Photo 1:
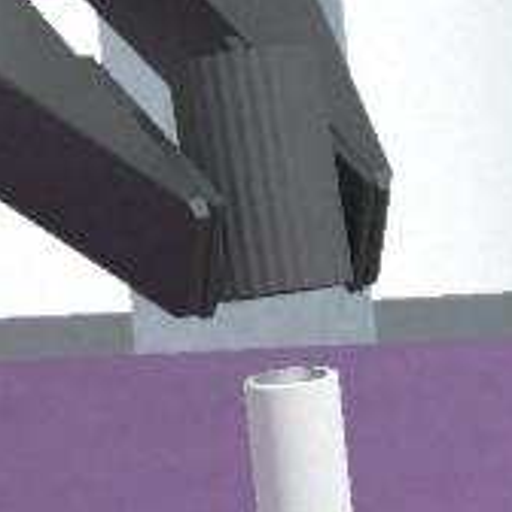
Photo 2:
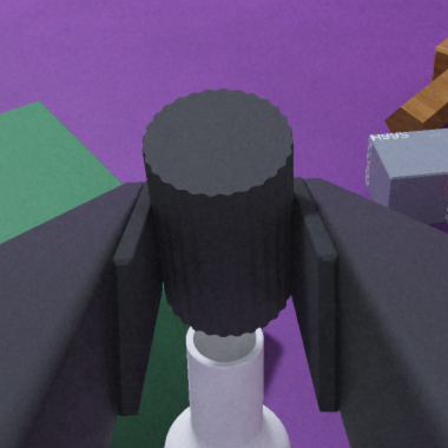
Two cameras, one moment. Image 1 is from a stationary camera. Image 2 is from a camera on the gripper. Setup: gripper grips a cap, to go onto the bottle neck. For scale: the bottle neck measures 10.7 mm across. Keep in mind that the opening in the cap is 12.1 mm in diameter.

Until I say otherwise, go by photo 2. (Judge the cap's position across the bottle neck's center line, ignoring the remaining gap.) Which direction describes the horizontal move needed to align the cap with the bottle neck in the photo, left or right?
Left

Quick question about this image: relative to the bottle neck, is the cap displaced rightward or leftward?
It's displaced rightward.

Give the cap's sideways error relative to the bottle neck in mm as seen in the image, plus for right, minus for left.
+0.6 mm

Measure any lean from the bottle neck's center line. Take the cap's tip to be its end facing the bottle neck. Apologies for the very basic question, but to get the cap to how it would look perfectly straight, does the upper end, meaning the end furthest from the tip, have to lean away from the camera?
Yes

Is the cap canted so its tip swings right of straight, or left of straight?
Right
